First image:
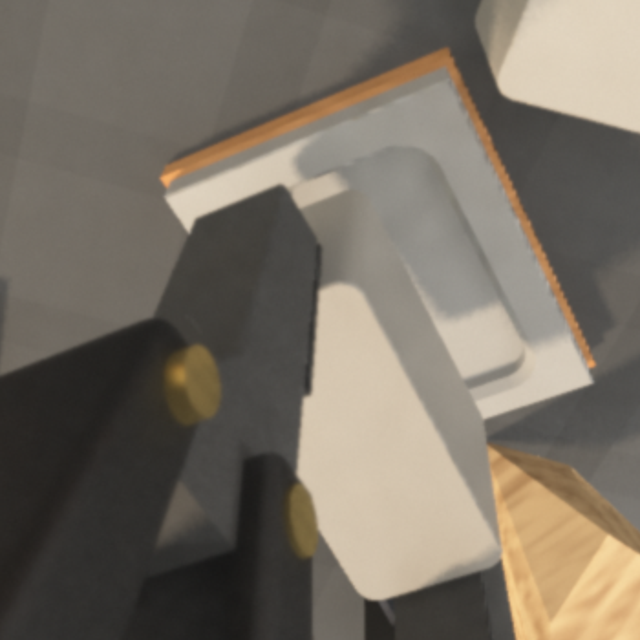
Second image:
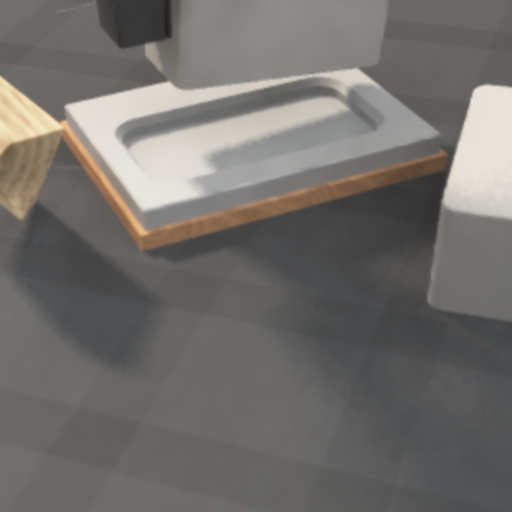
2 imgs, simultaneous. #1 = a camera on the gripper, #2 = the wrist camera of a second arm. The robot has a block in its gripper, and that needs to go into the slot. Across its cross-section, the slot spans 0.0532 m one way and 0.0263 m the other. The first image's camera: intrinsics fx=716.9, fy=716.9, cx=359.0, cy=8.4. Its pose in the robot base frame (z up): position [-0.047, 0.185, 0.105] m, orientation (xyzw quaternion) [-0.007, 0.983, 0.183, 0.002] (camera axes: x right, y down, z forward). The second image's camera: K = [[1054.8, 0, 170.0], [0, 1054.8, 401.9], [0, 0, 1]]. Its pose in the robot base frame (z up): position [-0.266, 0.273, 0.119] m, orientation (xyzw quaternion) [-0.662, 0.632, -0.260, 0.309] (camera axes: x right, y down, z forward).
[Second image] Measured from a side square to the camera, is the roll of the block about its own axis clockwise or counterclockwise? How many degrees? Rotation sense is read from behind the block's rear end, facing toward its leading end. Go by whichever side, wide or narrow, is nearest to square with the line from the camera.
28 deg counterclockwise
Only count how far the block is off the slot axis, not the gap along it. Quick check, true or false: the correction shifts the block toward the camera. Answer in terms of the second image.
True
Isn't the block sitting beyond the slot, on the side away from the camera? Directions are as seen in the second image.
Yes
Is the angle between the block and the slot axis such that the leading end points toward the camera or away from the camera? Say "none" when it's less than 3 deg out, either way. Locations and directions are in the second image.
none
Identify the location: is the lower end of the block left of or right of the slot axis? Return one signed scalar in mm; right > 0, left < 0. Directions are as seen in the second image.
2.6
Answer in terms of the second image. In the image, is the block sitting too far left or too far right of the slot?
Right
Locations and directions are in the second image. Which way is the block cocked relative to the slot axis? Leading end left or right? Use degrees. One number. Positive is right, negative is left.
-5
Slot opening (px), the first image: (410, 293)
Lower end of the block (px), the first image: (366, 334)
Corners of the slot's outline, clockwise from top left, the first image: (269, 202), (418, 143), (536, 374), (403, 419)
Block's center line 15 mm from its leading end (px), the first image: (362, 413)
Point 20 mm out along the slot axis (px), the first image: (418, 393)
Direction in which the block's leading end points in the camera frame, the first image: [0.04, -0.27, 0.96]
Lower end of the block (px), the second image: (262, 58)
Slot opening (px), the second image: (249, 125)
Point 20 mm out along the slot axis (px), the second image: (249, 36)
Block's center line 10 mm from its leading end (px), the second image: (267, 12)
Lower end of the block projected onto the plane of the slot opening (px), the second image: (261, 108)
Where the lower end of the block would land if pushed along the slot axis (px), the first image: (365, 280)
